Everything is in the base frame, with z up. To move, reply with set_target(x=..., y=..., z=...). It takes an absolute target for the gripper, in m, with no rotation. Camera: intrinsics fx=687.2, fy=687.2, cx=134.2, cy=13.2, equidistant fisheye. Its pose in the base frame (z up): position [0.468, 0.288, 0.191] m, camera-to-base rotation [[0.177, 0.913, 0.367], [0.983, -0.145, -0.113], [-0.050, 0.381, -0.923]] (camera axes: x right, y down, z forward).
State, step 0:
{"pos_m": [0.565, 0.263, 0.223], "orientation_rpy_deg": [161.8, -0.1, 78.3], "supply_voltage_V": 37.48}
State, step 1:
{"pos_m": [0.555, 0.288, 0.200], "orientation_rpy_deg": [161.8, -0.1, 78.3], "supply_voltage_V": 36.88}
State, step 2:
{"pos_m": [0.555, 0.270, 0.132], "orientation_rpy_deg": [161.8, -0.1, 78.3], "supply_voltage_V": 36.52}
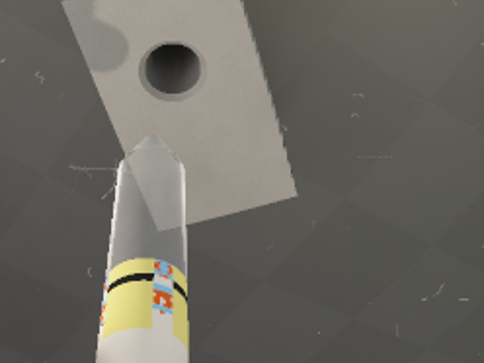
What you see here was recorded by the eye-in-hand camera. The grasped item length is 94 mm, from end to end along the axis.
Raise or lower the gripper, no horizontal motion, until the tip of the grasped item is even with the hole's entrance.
set_target(x=0.555, y=0.270, z=0.099)
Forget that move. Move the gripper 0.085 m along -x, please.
set_target(x=0.470, y=0.270, z=0.132)
